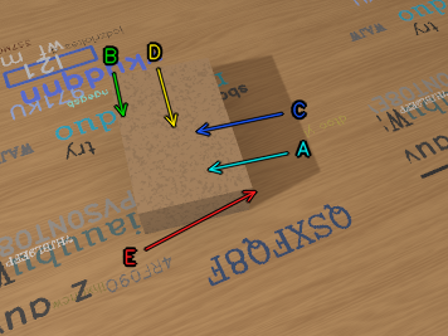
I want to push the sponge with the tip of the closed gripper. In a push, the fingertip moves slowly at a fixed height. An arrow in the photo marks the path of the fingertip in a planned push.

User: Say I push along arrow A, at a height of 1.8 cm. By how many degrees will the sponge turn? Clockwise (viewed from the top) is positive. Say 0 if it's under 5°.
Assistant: 20
